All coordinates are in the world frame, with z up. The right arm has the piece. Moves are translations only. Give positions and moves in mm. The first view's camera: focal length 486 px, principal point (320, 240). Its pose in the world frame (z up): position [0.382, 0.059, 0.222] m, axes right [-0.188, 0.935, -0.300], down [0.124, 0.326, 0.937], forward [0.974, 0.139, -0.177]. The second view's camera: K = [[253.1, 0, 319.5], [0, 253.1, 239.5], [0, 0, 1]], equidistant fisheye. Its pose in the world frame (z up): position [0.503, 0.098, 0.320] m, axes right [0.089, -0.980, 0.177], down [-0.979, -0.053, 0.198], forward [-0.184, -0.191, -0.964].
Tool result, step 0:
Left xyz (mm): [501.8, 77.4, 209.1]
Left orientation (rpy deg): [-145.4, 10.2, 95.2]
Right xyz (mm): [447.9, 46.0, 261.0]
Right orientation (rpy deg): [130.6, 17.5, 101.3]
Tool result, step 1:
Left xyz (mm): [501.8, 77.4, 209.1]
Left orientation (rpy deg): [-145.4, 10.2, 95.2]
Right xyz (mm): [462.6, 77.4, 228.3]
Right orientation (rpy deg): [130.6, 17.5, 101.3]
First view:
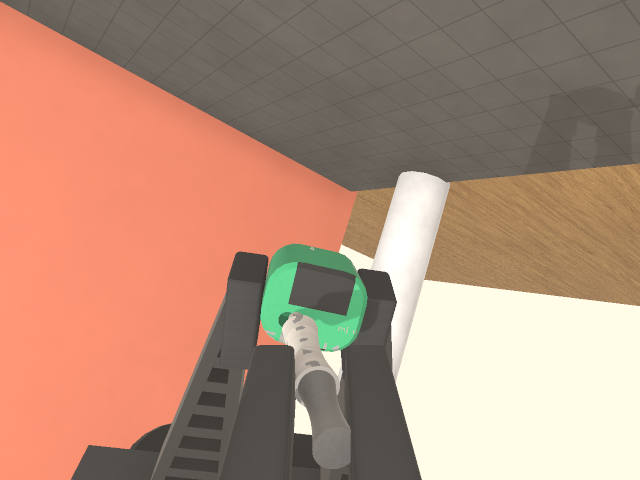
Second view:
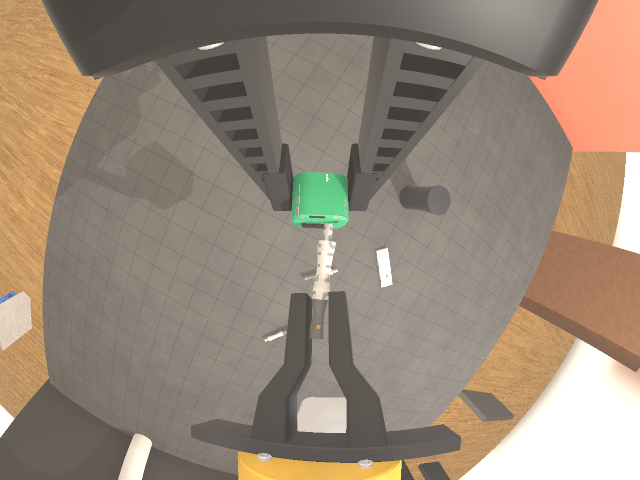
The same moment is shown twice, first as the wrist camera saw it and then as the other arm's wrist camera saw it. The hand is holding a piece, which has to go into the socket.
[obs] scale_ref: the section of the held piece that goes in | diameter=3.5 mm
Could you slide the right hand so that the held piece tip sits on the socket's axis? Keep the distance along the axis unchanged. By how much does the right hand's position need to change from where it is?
[0.4, -1.6, 1.1]

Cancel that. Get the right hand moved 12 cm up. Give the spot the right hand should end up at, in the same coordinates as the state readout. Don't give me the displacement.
[462.6, 77.4, 348.3]
